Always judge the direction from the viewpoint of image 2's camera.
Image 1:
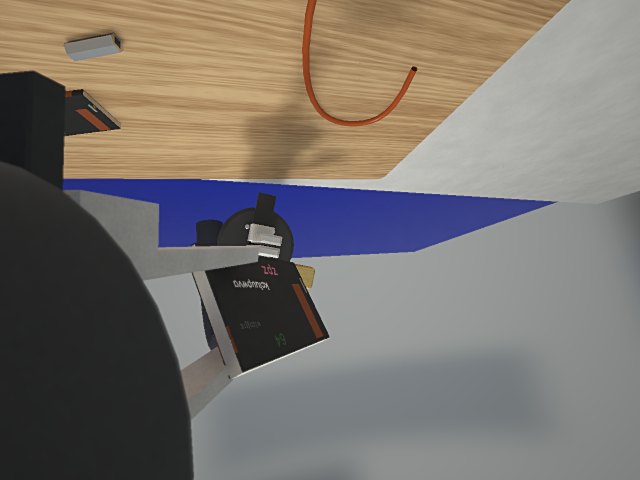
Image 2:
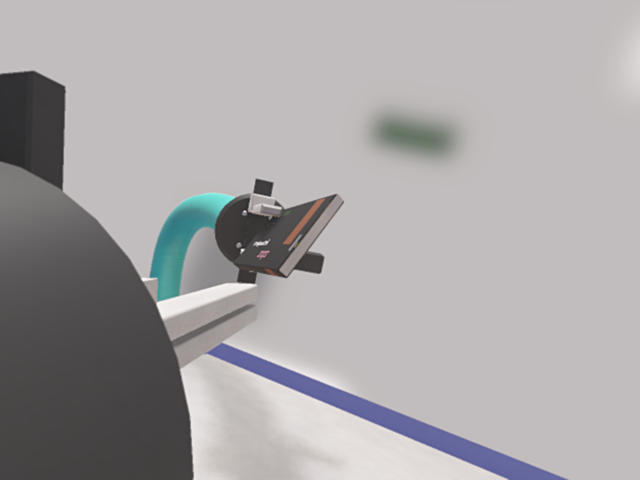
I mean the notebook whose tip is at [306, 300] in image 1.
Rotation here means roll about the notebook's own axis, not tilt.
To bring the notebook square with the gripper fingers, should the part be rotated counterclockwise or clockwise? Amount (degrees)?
counterclockwise, 32 degrees
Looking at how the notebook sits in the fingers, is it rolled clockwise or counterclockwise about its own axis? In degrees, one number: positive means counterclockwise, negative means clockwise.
-32
